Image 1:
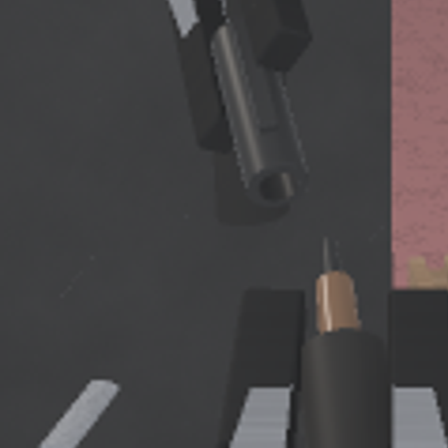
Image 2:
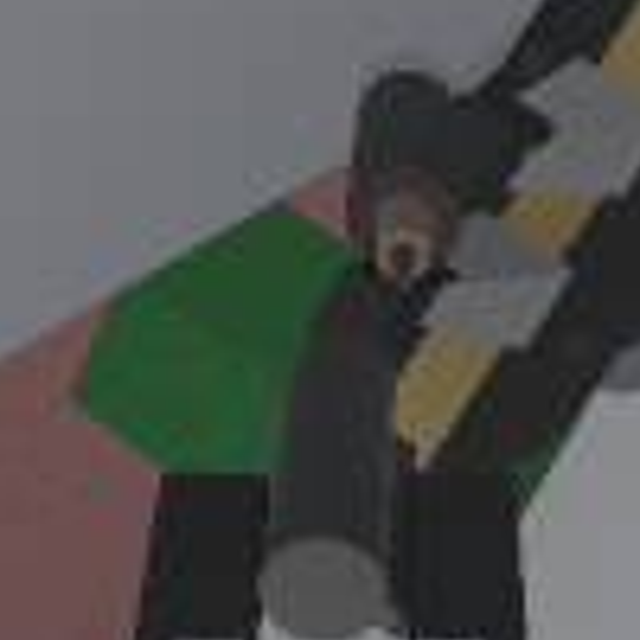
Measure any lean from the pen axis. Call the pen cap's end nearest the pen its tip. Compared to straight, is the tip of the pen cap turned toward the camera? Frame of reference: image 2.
Yes

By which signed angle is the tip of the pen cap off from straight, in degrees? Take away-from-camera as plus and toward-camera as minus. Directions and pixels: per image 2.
-9°

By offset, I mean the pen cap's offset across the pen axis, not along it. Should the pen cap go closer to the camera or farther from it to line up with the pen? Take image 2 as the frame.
Closer

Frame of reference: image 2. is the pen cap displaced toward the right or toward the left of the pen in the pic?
toward the left
